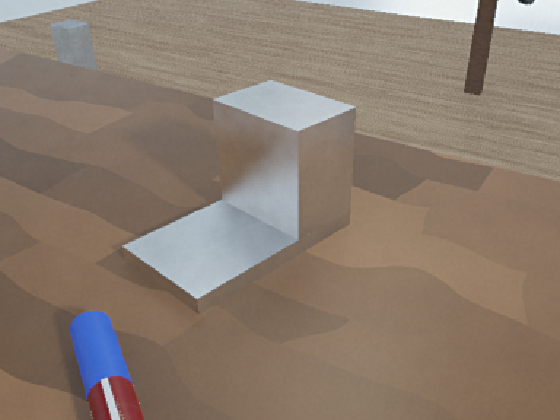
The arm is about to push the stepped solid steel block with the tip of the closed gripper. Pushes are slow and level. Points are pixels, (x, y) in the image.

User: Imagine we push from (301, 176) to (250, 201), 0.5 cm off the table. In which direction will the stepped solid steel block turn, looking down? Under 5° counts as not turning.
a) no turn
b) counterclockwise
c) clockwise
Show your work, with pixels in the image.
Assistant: In the image, it goes mostly left.
The center of mass is at (272, 178). Projected to the push's height, it's at (273, 217).
The push's line passes above the center of mass.
Pushing left, above the center of mass, turns it counterclockwise.
Answer: b
